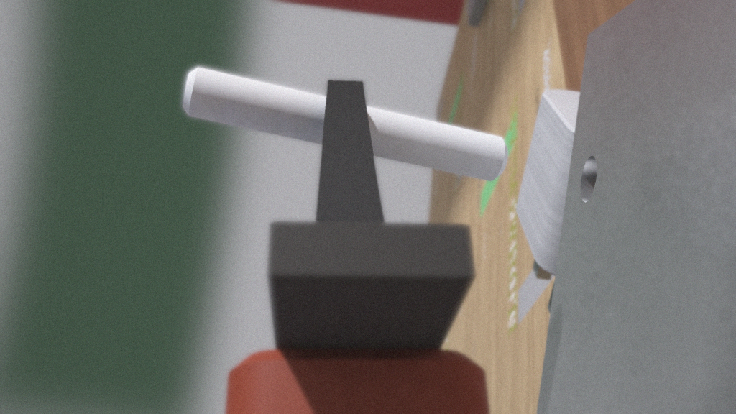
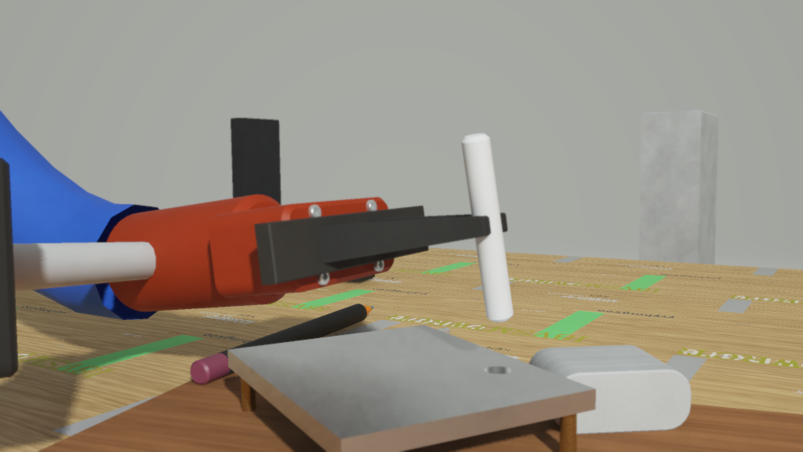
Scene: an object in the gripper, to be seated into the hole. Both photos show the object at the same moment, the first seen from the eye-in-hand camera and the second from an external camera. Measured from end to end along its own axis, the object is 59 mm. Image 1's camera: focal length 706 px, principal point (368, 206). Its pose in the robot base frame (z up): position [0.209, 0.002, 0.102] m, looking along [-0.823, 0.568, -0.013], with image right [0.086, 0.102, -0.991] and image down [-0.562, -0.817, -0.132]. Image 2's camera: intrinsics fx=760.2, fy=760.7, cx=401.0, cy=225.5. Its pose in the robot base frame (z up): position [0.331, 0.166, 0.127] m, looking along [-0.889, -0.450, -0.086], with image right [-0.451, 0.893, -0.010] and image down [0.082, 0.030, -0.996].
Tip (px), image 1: (501, 160)
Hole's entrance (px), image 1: (588, 178)
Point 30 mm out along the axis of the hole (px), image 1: (431, 157)
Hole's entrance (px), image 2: (498, 370)
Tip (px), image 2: (500, 318)
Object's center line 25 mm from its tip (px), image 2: (489, 243)
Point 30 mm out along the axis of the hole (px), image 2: (498, 277)
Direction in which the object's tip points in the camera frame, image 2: [0.16, 0.96, 0.24]
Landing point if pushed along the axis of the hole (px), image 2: (500, 371)
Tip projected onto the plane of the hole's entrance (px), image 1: (589, 172)
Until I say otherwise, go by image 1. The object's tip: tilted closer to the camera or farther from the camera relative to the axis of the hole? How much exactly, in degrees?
11.6 degrees farther
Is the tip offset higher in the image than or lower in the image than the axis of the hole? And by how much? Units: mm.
1.3 mm higher
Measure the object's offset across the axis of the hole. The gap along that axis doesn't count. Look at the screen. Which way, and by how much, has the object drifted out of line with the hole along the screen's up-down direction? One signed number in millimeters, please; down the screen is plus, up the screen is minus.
-1.3 mm
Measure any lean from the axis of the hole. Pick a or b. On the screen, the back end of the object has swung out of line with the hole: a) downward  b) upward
b
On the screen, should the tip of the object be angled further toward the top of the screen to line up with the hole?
Yes
